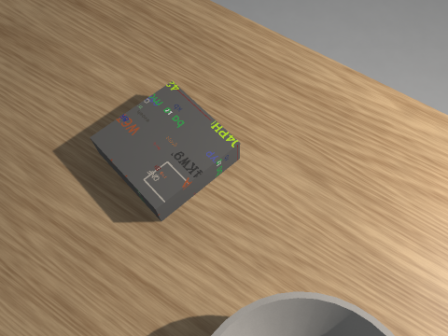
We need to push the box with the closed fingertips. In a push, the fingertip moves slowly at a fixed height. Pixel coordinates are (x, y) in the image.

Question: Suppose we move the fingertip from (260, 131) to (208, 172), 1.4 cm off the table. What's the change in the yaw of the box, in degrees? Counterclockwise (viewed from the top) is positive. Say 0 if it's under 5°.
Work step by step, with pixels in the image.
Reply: In the image, it goes mostly left.
The center of mass is at (167, 148).
The push's line passes below the center of mass.
Pushing left, below the center of mass, turns it clockwise.
Answer: -28
